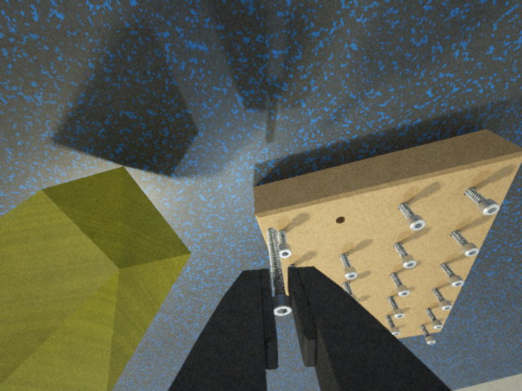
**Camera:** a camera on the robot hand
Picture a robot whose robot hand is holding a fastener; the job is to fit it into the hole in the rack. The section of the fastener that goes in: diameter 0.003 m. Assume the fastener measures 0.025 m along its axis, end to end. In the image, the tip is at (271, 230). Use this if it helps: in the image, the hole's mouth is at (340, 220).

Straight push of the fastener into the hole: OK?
No. Move the fastener 23 mm right and 14 mm away from the camera. Then slide it straight in.
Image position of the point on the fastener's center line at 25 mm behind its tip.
(282, 310)
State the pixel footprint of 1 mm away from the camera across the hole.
1.9
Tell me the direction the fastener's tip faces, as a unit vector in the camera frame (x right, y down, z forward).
[-0.06, -0.61, 0.79]
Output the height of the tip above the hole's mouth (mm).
9 mm
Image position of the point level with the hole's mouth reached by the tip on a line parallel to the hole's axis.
(269, 210)
